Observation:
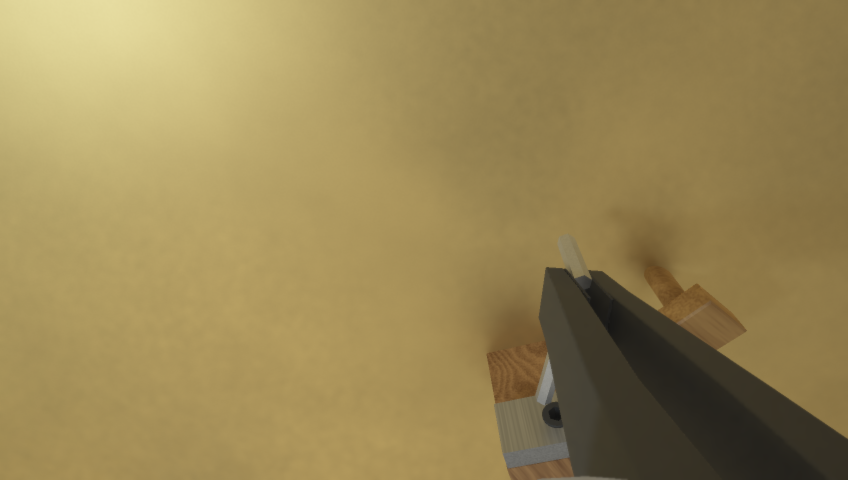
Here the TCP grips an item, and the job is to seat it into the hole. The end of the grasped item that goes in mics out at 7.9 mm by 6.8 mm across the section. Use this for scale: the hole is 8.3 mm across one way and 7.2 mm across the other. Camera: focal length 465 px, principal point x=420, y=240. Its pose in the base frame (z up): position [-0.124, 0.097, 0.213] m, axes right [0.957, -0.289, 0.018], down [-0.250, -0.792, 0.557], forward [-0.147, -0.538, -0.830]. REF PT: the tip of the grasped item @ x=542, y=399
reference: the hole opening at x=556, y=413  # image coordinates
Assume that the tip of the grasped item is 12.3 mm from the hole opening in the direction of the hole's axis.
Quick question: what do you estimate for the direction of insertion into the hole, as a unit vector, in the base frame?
[0.00, -1.00, 0.00]

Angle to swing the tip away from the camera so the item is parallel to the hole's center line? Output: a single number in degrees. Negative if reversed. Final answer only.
2

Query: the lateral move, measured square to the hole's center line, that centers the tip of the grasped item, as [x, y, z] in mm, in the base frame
[4.7, 0.0, 0.7]

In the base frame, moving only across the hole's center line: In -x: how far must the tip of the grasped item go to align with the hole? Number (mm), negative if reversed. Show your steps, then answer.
Move right ≈ 4.7 mm, along [1.00, 0.00, 0.05]
Move away from the camera ≈ -0.5 mm, along [0.05, 0.00, -1.00]
x: 4.7 × 1.0 + -0.5 × 0.05 = 4.7 mm
Answer: -4.7

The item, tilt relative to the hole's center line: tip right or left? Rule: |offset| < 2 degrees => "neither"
left

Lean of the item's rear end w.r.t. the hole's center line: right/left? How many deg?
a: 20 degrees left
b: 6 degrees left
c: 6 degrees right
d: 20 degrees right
d

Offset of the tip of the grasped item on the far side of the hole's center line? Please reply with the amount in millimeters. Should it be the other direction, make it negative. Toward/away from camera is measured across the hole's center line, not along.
0.5

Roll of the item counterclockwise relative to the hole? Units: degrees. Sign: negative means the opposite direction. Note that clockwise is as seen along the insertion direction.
-4

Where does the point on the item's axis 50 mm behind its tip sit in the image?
x=566, y=322

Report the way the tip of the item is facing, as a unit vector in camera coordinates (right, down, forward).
[-0.05, 0.84, 0.55]

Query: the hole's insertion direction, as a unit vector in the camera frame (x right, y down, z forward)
[0.29, 0.79, 0.54]

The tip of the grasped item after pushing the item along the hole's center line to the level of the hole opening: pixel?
x=546, y=414

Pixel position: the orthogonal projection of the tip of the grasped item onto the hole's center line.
x=553, y=398
